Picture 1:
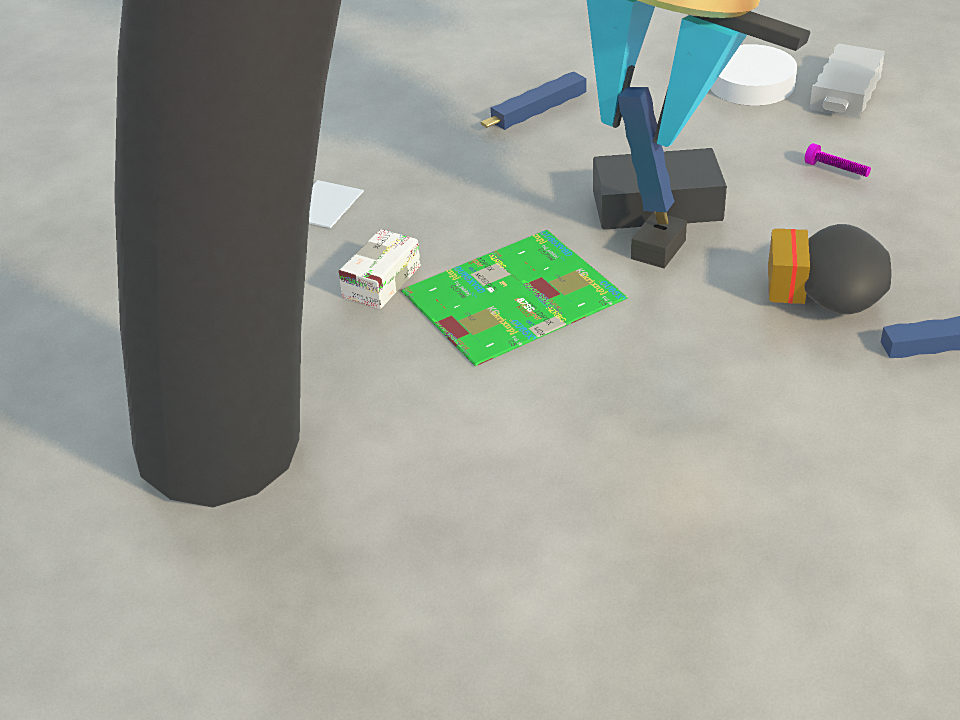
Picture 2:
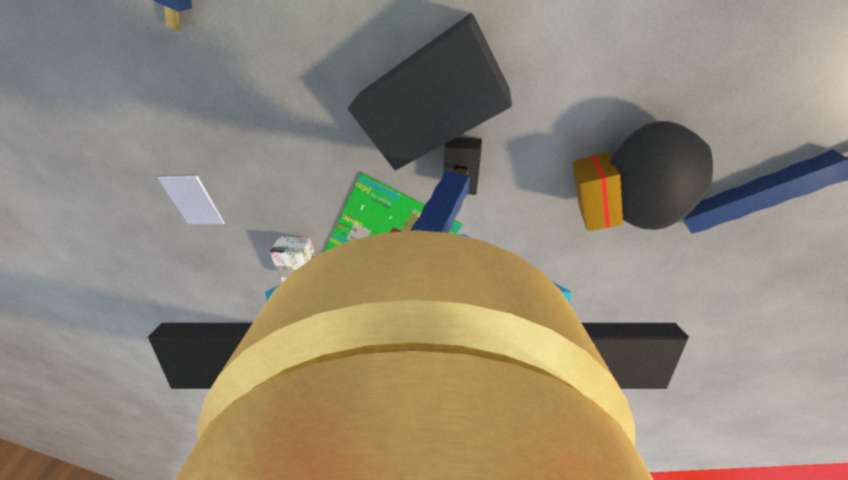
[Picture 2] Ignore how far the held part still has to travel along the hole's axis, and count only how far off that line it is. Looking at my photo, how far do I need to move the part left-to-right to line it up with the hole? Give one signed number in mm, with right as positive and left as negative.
-1.2 mm
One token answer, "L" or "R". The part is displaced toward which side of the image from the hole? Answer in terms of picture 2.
R
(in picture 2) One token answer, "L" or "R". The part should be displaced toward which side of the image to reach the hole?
L
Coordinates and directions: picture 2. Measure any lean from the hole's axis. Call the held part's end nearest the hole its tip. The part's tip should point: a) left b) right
a
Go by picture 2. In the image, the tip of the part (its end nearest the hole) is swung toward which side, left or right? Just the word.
right
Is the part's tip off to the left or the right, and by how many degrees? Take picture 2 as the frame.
The right, 13°
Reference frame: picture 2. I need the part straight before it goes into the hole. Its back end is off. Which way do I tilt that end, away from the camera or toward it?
Toward the camera.
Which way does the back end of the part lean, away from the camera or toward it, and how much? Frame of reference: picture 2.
Away from the camera, 4 degrees.
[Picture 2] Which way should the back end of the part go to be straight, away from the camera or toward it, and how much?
Toward the camera, 4 degrees.
